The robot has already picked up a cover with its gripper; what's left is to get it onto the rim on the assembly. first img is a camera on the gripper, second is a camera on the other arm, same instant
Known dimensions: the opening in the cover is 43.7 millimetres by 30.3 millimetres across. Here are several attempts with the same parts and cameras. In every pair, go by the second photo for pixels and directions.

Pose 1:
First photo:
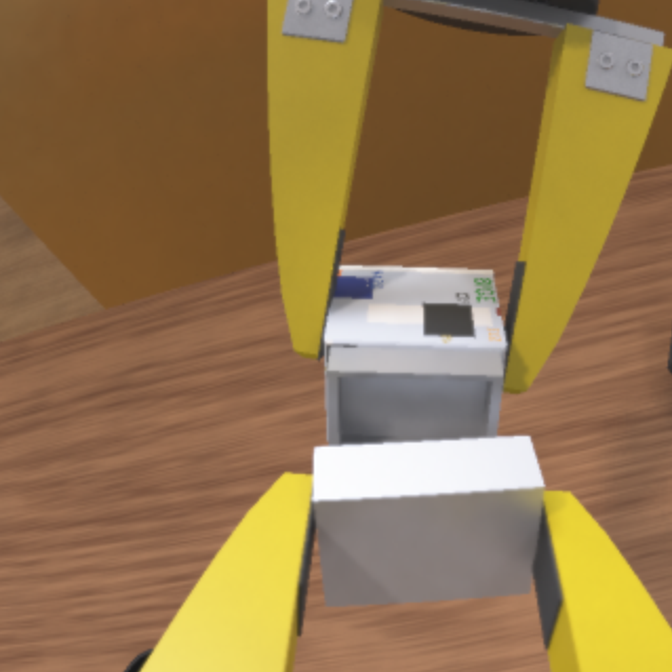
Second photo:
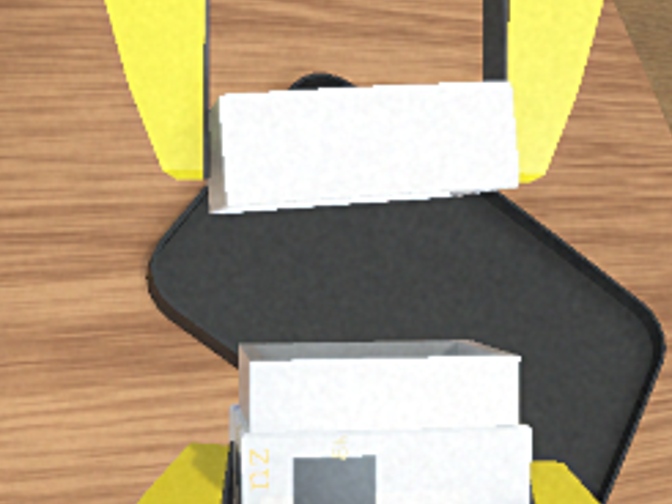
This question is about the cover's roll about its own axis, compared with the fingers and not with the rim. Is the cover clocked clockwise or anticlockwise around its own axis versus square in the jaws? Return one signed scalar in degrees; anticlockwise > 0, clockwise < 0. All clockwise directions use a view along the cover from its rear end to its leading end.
5
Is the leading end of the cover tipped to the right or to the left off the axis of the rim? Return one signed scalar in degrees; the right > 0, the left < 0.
4
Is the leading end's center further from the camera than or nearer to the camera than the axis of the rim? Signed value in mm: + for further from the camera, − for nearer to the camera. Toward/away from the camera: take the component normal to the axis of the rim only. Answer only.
2.1
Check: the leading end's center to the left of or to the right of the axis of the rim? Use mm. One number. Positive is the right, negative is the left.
-2.6
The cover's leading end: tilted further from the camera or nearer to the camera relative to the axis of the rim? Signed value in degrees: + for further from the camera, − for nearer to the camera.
1
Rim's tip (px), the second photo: (370, 349)
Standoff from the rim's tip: 25.3 mm

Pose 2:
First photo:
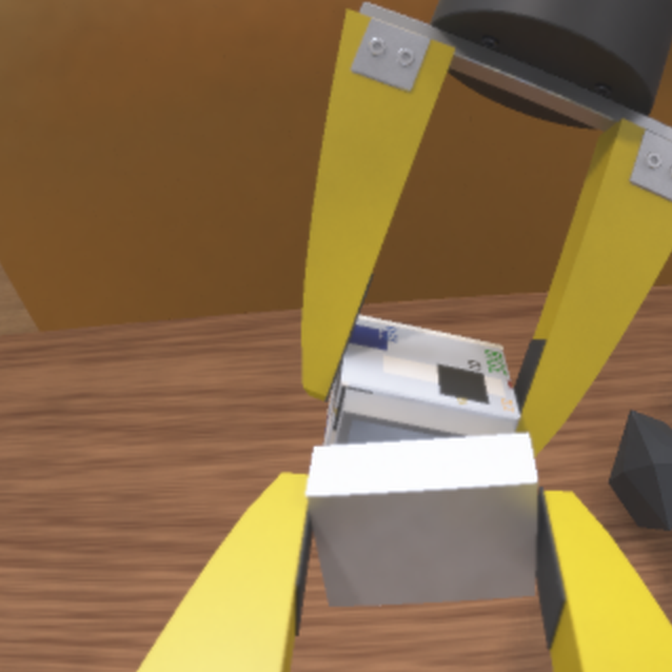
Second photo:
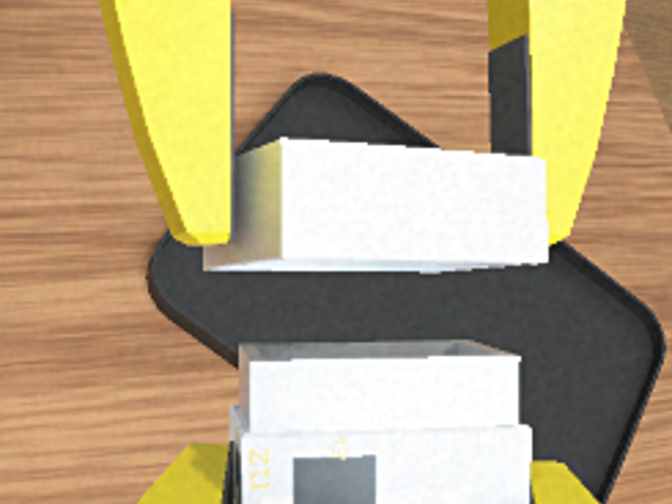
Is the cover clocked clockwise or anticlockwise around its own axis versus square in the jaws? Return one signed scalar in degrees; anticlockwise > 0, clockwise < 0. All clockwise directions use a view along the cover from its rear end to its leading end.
10
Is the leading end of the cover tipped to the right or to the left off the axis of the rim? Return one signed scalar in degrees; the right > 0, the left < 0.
1
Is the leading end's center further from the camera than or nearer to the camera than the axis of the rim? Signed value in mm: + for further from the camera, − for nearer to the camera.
-4.5
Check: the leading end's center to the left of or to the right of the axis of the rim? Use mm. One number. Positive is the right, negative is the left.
0.2
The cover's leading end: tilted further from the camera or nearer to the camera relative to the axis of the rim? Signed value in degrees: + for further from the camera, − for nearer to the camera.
-4
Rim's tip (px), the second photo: (370, 349)
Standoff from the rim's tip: 14.2 mm

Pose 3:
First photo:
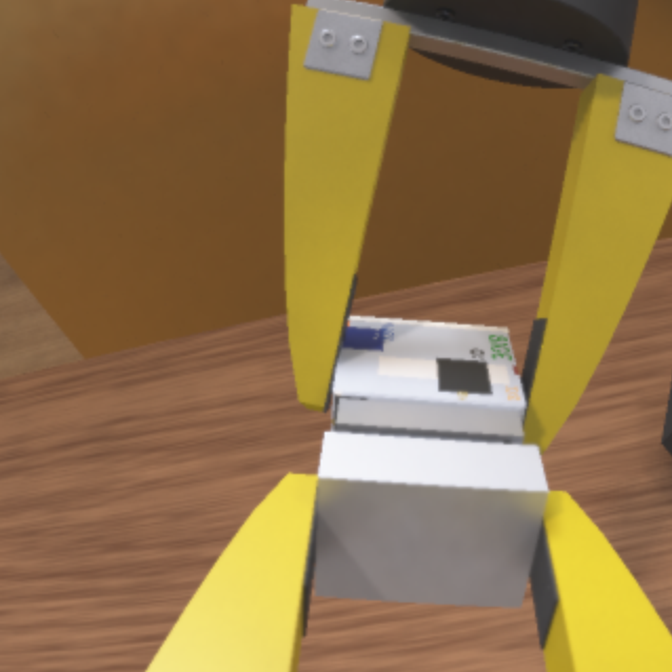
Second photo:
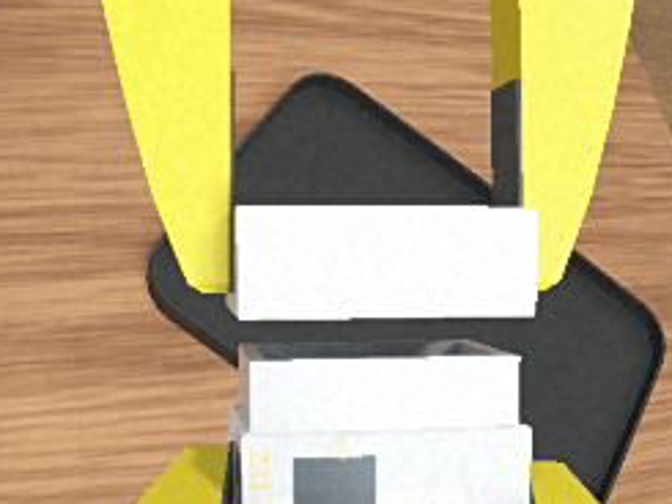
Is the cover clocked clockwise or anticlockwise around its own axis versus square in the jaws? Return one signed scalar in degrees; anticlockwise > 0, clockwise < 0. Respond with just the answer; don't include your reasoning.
0
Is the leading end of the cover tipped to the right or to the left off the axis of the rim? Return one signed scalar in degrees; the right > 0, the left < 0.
0
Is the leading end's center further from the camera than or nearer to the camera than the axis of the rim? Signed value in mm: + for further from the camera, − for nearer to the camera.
0.0
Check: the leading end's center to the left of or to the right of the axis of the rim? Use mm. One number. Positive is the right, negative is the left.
0.0
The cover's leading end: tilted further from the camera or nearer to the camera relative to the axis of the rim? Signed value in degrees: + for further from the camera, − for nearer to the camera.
0
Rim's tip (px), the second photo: (370, 349)
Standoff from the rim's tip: 6.6 mm

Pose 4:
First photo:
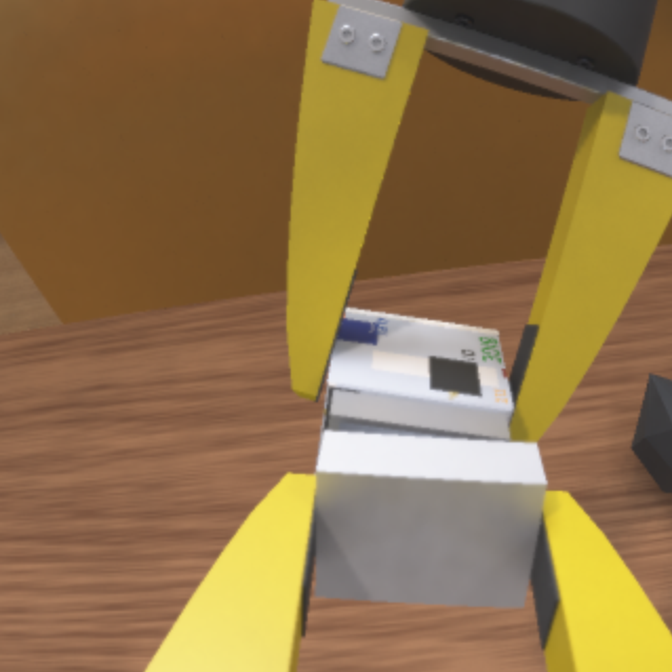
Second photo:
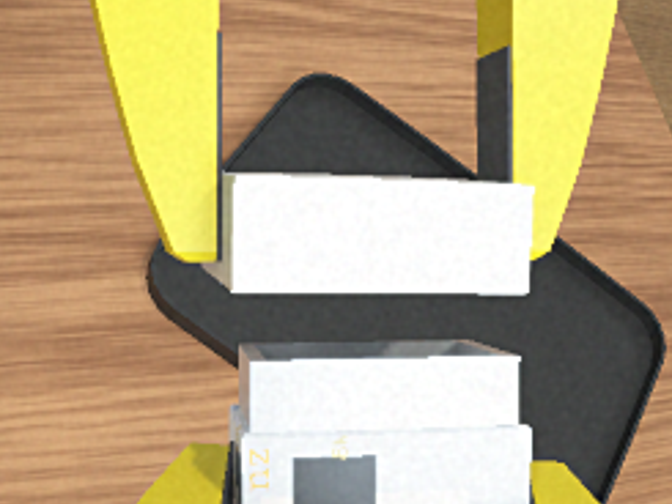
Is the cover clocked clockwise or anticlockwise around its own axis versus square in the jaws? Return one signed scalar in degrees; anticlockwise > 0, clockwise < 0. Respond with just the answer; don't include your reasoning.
1
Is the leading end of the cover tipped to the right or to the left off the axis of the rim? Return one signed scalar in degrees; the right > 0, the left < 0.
-2
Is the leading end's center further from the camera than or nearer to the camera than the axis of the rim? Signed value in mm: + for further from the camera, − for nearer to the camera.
-3.3
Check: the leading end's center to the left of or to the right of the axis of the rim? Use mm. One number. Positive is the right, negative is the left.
-2.4
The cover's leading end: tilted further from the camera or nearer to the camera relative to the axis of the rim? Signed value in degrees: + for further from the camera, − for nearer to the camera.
5
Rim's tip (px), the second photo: (370, 349)
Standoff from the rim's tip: 11.9 mm

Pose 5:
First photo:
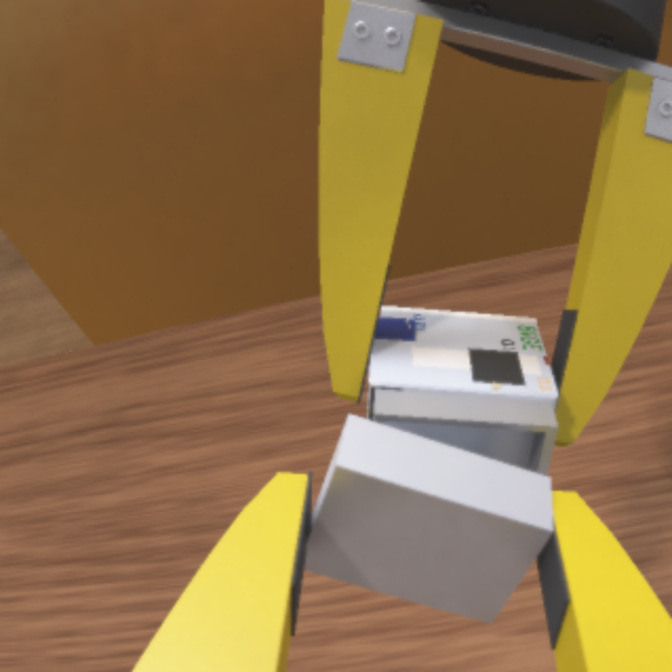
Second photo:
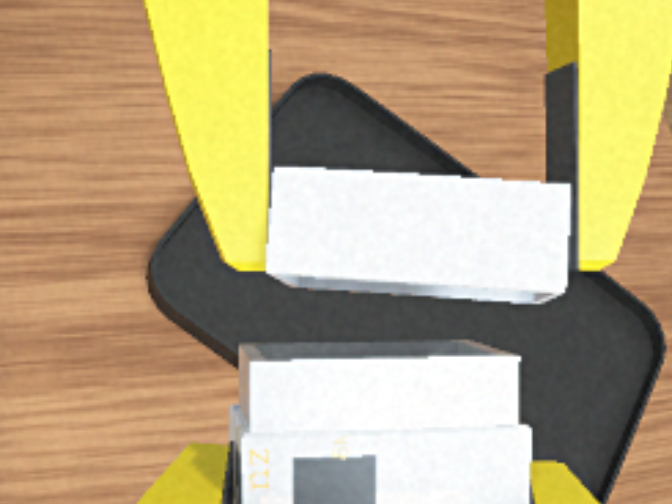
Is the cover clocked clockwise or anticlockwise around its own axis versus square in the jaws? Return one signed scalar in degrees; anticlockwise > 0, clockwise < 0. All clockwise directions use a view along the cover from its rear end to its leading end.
-13
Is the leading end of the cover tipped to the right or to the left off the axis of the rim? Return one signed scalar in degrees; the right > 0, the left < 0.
-4
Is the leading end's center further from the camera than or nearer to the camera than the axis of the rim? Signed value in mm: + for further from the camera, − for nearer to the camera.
2.3
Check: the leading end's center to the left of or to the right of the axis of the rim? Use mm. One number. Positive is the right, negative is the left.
7.7
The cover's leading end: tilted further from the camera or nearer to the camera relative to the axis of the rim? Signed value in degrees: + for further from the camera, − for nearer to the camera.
-6
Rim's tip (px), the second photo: (370, 349)
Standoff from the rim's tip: 10.0 mm
